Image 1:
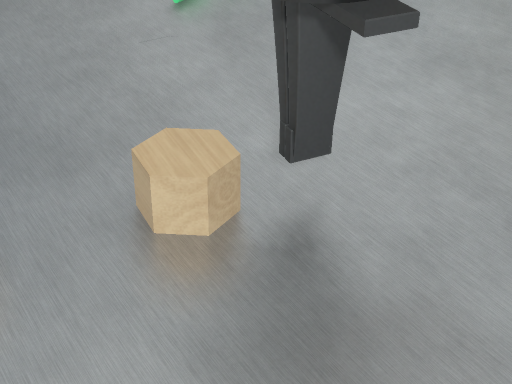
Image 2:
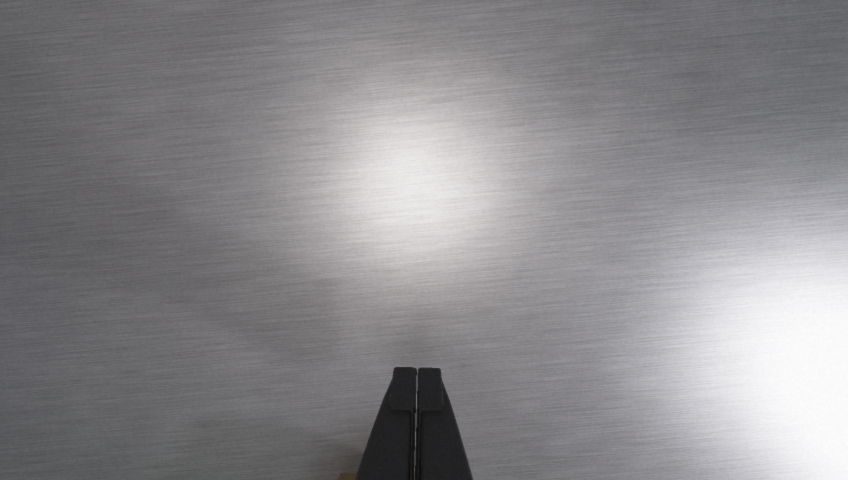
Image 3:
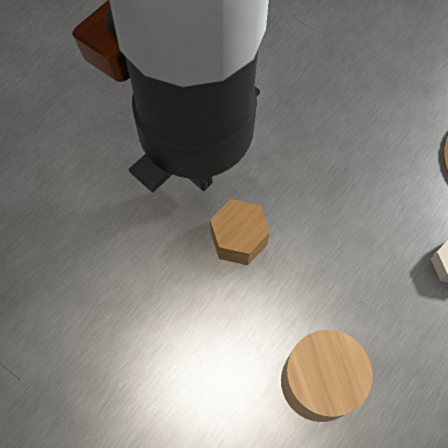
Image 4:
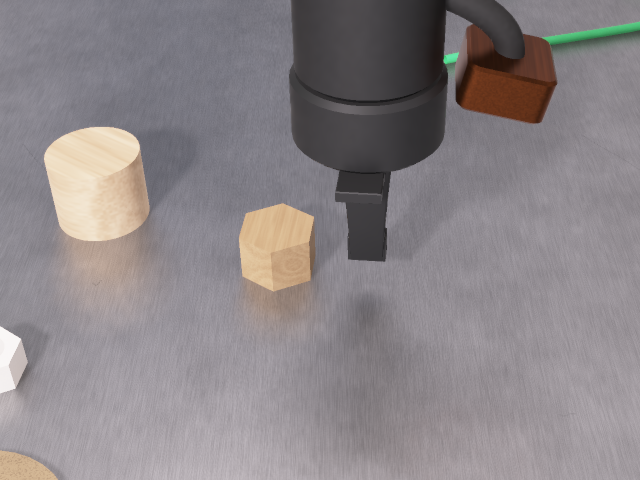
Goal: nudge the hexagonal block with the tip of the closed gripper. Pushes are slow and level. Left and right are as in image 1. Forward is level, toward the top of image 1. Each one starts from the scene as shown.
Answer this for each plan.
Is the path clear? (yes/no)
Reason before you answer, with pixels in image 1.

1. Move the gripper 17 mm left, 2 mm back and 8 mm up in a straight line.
Path of the gripper's tip: [305, 153] to [266, 139]
Height above the table: 19 mm to 27 mm
Nothing is in the way.
Answer: yes

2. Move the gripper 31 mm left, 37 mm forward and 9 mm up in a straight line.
Path of the gripper's tip: [305, 153] to [234, 95]
Height above the table: 19 mm to 28 mm
Nothing is in the way.
Answer: yes

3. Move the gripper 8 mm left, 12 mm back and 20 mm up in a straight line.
Path of the gripper's tip: [305, 153] to [288, 124]
Height above the table: 19 mm to 39 mm
Nothing is in the way.
Answer: yes
